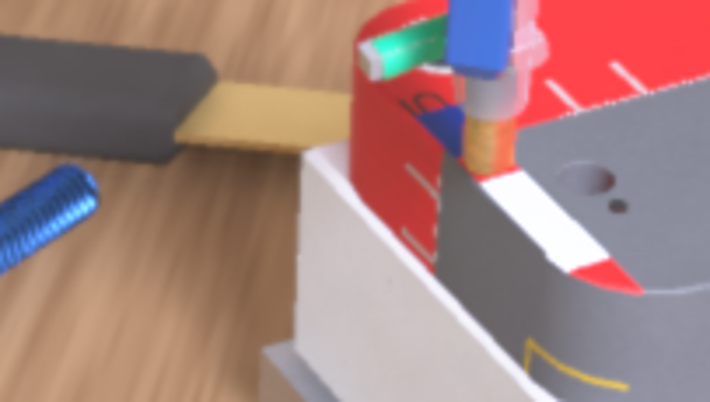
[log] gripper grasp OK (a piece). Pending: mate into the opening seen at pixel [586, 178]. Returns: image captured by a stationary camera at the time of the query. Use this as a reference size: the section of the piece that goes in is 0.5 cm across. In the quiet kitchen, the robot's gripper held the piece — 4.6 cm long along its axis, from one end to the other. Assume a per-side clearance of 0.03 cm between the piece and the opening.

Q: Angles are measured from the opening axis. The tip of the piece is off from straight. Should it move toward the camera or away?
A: toward
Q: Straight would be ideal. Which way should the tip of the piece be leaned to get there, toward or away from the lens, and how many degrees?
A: Toward the lens, 11°
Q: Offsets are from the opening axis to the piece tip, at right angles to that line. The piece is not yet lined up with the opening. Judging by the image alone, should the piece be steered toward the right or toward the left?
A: Toward the right
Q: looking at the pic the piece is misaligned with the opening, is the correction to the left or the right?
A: to the right
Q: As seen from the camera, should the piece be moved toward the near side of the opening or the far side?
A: far
